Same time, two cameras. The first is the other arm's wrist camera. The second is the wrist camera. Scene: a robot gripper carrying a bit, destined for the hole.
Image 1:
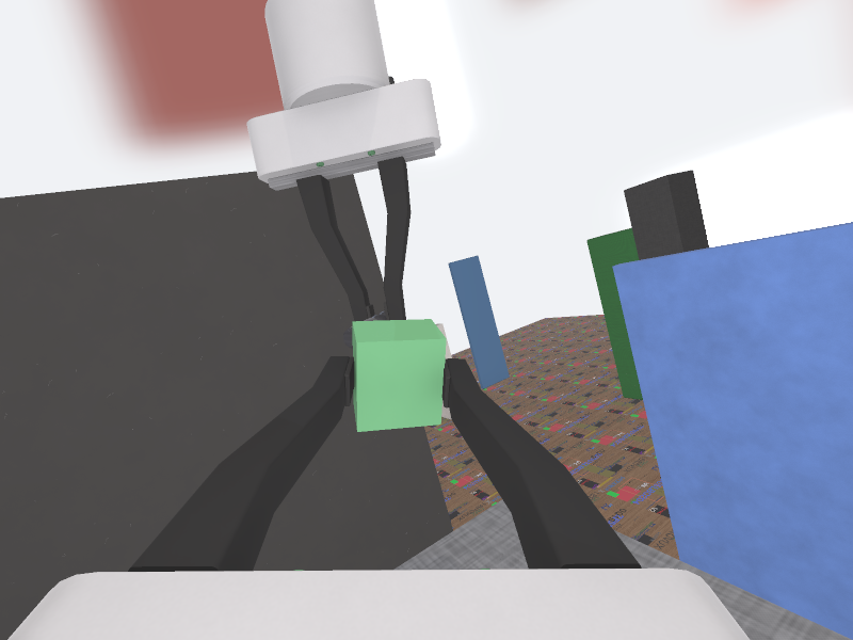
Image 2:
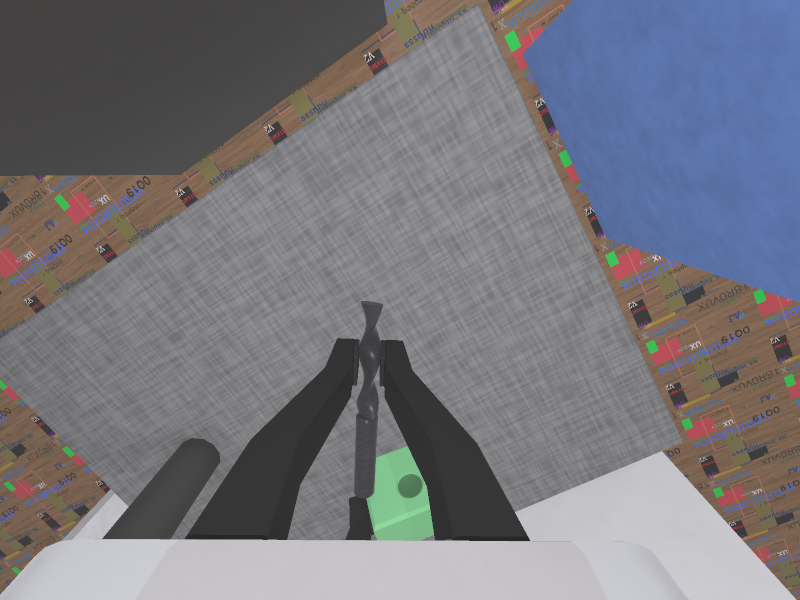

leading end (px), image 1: [353, 338]
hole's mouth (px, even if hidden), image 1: [404, 349]
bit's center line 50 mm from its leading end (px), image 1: [373, 325]
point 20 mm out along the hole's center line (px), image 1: [397, 335]
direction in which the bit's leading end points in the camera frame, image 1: [-0.09, 0.10, -0.99]
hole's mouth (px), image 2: [409, 484]
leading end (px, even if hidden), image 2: [363, 491]
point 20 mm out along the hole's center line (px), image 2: [403, 463]
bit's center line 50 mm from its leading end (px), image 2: [367, 409]
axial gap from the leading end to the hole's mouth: 12 mm
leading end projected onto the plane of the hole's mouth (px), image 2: [369, 504]
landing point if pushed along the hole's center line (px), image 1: [354, 347]
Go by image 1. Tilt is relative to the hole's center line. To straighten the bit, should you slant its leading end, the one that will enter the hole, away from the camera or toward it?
away
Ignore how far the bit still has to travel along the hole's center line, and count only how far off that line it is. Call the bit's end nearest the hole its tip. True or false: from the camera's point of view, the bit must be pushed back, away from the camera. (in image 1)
True
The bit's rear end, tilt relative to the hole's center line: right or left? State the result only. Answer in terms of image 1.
right
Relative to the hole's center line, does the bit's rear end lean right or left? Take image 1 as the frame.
right
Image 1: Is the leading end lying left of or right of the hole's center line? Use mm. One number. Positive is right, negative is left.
-22
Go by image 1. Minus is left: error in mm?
-22 mm
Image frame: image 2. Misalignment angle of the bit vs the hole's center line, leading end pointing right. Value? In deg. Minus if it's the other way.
-19
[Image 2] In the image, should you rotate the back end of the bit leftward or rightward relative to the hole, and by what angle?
Leftward, 19°
